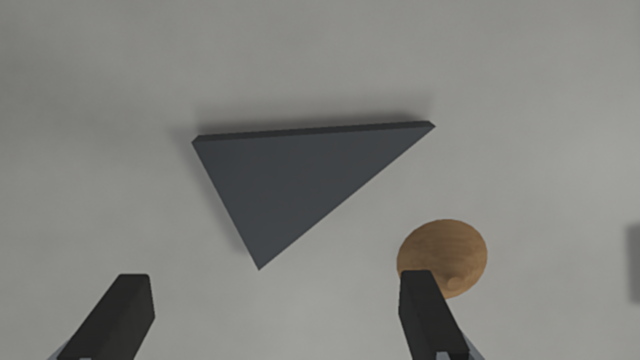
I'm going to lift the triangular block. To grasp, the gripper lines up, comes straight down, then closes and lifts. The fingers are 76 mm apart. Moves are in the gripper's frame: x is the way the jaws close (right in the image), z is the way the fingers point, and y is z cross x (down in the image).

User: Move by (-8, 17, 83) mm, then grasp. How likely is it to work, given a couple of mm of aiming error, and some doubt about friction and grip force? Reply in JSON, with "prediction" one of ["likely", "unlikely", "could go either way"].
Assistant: {"prediction": "could go either way"}
